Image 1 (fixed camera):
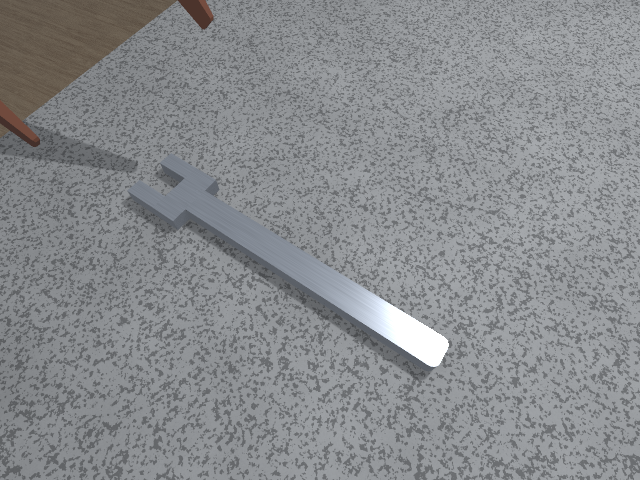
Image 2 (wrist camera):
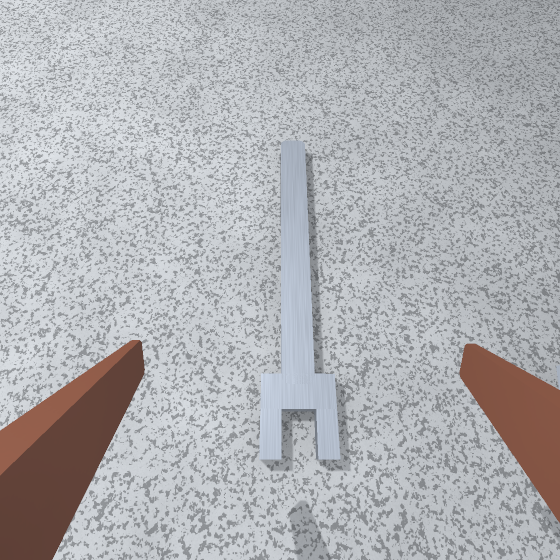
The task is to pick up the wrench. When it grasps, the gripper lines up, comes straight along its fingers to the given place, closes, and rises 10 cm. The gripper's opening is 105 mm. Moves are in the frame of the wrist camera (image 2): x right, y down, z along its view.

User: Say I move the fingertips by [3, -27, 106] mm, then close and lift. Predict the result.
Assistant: It slips out as the fingers close.

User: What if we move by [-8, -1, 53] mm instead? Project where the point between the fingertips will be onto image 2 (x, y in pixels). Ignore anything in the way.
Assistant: [278, 332]

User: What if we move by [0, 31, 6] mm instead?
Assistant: [302, 444]
